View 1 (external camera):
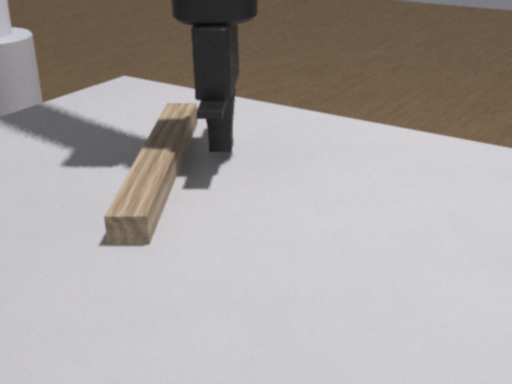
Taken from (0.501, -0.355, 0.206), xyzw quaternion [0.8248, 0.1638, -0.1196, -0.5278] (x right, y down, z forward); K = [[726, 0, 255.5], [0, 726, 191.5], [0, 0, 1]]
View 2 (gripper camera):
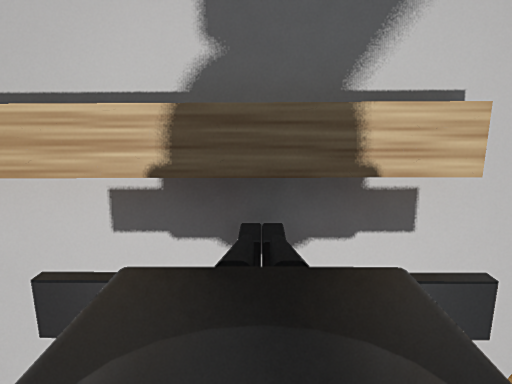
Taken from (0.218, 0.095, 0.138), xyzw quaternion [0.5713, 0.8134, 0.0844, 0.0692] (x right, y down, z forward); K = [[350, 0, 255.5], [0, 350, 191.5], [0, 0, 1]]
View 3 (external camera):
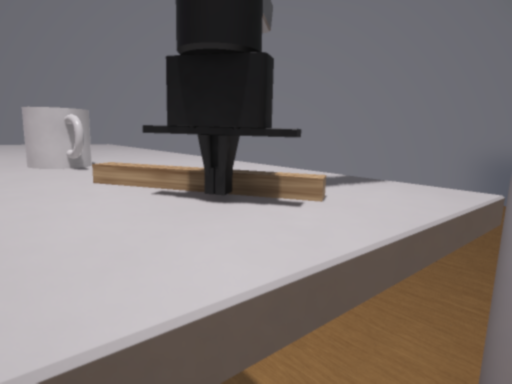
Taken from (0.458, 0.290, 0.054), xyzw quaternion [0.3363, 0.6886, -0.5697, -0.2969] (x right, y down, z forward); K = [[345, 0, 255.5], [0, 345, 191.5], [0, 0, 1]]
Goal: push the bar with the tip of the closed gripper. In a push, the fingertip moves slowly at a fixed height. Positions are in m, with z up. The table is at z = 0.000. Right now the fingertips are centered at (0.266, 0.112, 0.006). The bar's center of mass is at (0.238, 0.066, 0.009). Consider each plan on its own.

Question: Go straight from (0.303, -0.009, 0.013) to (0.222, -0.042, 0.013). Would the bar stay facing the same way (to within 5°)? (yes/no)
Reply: no

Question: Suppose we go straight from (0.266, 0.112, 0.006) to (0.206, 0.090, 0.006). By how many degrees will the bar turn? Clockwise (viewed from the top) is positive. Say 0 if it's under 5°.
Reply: -22

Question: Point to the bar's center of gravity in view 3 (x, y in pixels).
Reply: (202, 179)
